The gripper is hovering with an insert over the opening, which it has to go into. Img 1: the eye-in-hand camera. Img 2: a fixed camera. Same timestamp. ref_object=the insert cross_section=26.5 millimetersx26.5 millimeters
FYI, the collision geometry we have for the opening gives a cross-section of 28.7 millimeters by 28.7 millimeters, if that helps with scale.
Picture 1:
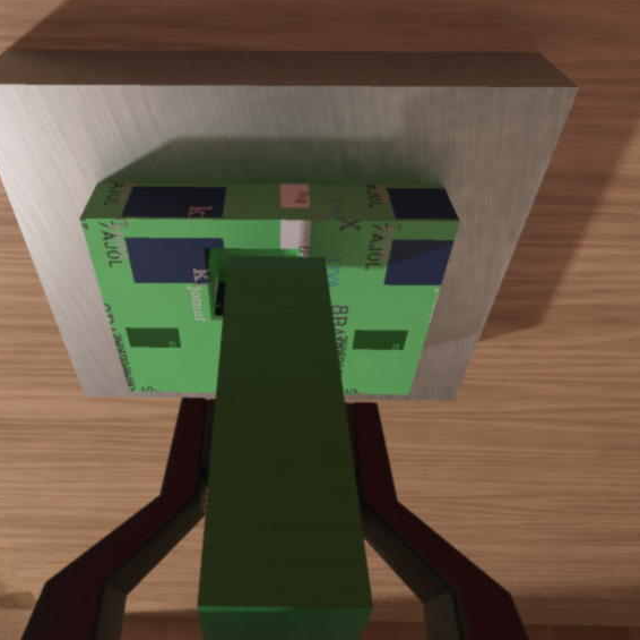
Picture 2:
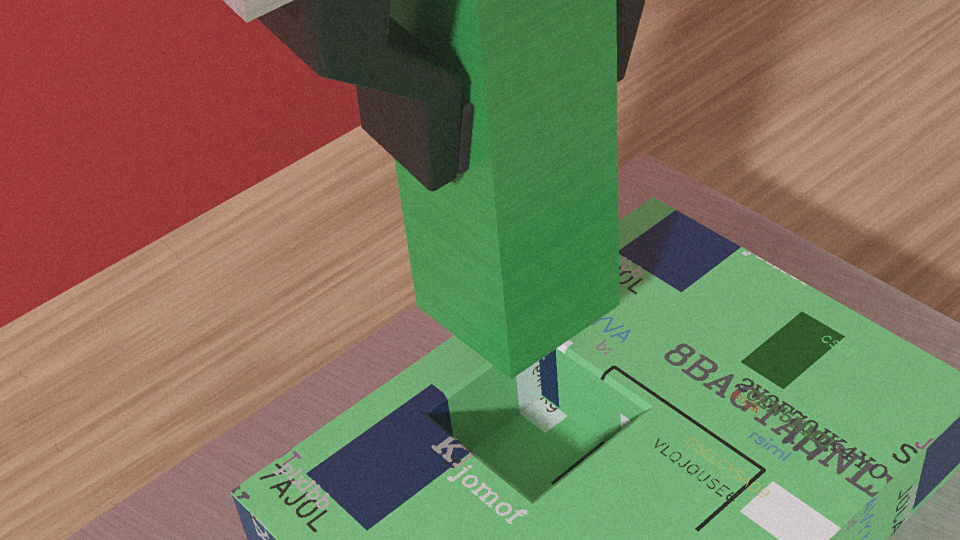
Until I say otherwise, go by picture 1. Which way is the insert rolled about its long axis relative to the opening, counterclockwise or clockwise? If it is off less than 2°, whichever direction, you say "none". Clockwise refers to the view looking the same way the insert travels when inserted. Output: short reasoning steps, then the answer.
Across its tip, its midline runs from (229, 292) to (320, 294)
Matched to the opening, that would run from (229, 293) to (320, 293)
So it's rolled about 1° clockwise
Final answer: none

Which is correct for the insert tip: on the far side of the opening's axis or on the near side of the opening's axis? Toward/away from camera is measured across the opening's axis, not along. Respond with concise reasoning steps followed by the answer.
Picture 1: tip at (274, 293), opening at (254, 286)
Picture 2: tip at (517, 305), opening at (534, 408)
Let g be the gap along the axis, d the offset away from picture 1's camera, and s the offset to the right in picture 1
s ≈ 6.3 mm
In picture 1 it looks 1.8 mm out along the axis: 0.65 g + 0.76 d - 0.02 s = 1.8
In picture 2 it looks 19.1 mm out along the axis: 0.66 g - 0.58 d + 0.47 s = 19.1
Solving: g = 15.2 mm, d = -10.5 mm
Final answer: Near side

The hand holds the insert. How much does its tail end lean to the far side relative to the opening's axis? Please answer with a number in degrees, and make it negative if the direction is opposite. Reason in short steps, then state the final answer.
If it were straight, the insert would be seen about 41° from end-on
It's seen about 40° from end-on
Its tail end leans 41 - 40 = 1° to the near side, so its tip points to the far side
Final answer: -1

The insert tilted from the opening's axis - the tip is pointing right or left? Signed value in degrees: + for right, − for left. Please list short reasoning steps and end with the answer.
Tip at (274, 293)
50 mm back along its center line: (277, 440)
If it were straight, that would be at (274, 441)
The difference has a component of 3.4 px right
At about 4.53 px/mm, that's 3.4 / 4.53 = 0.8 mm
Its tail end leans asin(0.8 / 50) = 1° that way, so its tip points left
Final answer: -1
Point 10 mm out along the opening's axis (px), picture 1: (253, 306)
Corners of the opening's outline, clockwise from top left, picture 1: (207, 250), (300, 250), (297, 318), (213, 317)
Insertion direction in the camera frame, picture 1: [0.01, -0.68, 0.73]
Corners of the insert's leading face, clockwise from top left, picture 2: (416, 306), (522, 239), (619, 304), (511, 379)
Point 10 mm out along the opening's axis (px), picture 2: (531, 372)
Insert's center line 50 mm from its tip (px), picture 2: (498, 74)
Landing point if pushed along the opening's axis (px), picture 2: (522, 362)
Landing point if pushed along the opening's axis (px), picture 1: (275, 261)
